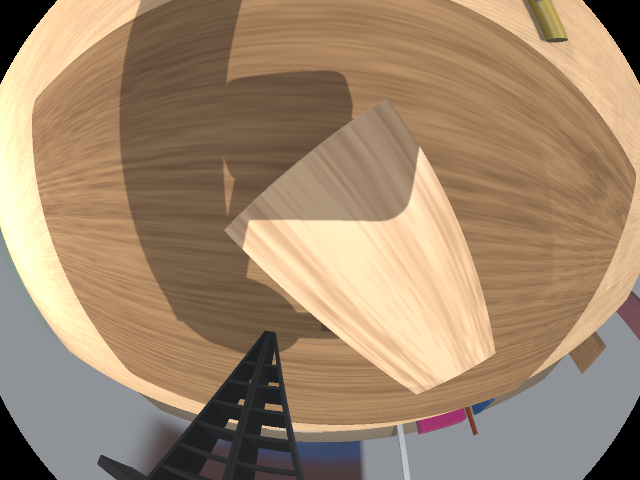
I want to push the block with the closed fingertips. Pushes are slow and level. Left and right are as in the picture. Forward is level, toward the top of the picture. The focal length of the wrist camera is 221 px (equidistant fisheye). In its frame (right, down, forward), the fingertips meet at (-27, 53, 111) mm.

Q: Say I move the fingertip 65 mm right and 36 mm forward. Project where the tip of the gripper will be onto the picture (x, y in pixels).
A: (405, 288)

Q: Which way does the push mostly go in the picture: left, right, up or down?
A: right

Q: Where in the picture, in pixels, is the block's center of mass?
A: (399, 274)

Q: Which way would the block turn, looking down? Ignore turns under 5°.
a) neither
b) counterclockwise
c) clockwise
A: b
